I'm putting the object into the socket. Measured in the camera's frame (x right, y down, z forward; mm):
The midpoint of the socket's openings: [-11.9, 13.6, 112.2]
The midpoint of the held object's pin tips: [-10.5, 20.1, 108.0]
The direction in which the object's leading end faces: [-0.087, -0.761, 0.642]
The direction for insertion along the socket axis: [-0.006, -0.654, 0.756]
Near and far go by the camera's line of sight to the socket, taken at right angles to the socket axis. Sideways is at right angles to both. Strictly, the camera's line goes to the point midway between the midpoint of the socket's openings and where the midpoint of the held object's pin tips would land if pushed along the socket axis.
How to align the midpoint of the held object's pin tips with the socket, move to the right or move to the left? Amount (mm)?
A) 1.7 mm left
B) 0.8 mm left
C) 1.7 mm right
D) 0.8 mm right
A
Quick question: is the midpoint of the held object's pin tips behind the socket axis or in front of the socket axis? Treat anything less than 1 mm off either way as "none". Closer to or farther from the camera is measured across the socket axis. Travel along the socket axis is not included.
Behind
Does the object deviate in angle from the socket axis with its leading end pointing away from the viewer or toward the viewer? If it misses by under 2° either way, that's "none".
Toward
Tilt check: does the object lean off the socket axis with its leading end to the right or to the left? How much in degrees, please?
6° left
